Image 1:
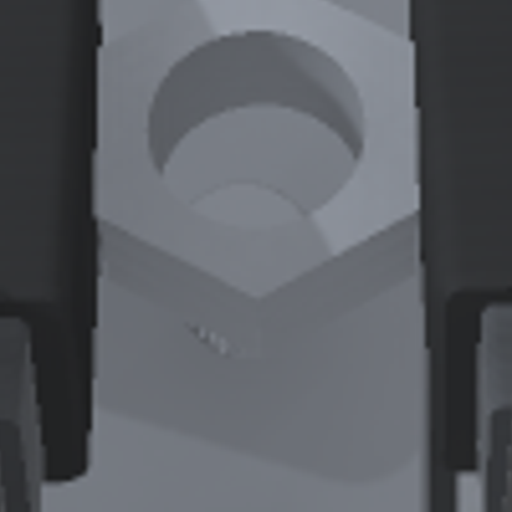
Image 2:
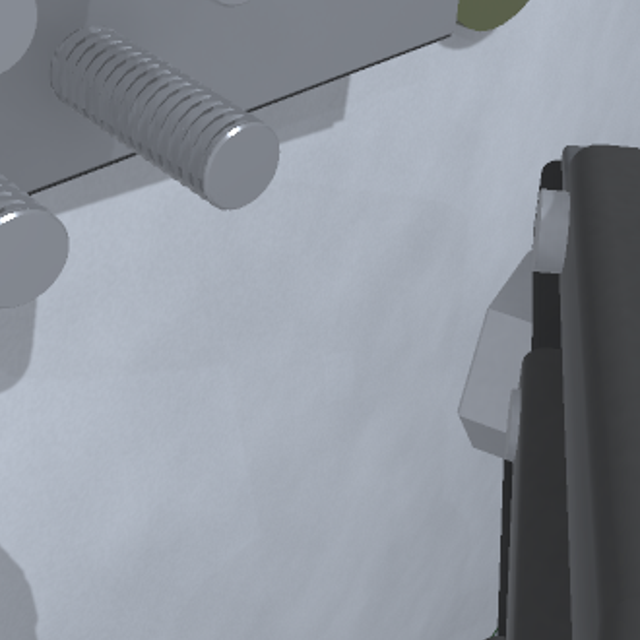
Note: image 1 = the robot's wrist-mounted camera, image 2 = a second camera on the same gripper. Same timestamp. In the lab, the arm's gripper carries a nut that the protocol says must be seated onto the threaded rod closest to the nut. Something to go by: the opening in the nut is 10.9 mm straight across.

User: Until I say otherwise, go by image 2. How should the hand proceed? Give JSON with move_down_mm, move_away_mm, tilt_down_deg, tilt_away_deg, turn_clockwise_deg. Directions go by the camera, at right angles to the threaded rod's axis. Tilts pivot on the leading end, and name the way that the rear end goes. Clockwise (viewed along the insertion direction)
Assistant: {"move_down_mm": -1.3, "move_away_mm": -0.6, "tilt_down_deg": 13, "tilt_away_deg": -11, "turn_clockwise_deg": 0}
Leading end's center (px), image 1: [261, 198]
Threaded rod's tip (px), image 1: [243, 254]
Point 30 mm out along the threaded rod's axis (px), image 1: [237, 198]
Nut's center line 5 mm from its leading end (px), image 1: [258, 157]
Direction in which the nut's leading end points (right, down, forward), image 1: [0.03, 0.44, 0.90]
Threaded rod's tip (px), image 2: [244, 167]
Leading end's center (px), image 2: [498, 349]
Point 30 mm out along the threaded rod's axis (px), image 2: [468, 312]
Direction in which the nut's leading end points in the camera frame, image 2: [-0.92, -0.32, 0.21]
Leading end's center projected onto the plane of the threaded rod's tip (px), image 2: [241, 180]
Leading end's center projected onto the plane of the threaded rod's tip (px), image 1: [263, 262]
